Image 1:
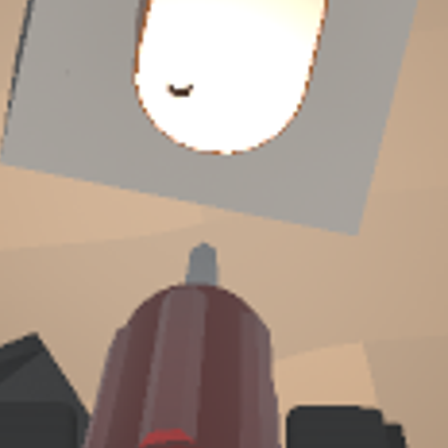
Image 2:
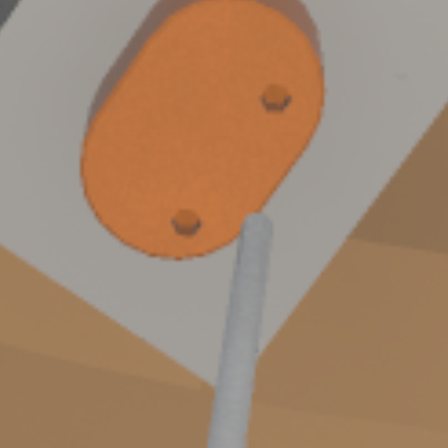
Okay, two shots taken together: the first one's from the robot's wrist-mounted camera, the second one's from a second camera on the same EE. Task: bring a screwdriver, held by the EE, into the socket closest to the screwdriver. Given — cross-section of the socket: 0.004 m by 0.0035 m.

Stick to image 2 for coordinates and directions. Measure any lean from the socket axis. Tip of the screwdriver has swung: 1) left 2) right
2

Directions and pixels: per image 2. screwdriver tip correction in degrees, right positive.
-4

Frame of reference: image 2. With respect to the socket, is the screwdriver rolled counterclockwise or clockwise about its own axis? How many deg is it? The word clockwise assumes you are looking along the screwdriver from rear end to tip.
Can't tell exactly from this view: somewhere between 6° counterclockwise and 36° counterclockwise. I'd look again from closer, or from another side.

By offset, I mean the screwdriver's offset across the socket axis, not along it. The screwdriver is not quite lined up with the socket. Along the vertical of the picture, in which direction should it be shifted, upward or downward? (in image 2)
Downward

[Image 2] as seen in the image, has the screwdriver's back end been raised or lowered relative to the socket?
it's been lowered.

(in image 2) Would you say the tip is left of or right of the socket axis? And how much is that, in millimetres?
2 mm left

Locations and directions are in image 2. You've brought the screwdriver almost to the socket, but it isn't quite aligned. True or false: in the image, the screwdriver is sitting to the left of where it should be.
True

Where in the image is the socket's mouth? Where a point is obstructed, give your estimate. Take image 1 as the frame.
(180, 86)

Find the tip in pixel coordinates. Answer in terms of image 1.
(203, 256)

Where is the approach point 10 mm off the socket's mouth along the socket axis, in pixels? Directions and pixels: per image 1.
(180, 111)

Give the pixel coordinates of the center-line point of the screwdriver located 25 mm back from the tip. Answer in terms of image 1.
(200, 292)

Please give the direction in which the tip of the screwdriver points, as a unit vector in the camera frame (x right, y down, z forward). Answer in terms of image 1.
[0.01, -0.02, 1.00]

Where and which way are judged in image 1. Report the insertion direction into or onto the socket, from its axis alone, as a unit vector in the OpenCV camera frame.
[-0.02, -0.27, 0.96]

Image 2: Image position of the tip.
(257, 225)

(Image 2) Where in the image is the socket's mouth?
(275, 98)

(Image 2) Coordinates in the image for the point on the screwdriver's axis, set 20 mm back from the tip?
(242, 328)

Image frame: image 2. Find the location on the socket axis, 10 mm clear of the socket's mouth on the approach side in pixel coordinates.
(275, 119)

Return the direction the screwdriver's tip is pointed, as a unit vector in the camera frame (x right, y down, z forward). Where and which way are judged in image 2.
[0.10, -0.58, 0.81]

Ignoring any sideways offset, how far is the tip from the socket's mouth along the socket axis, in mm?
58 mm

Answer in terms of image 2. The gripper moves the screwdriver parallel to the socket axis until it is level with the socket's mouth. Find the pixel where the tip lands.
(257, 88)

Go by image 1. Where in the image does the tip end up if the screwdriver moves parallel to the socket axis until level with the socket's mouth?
(198, 88)
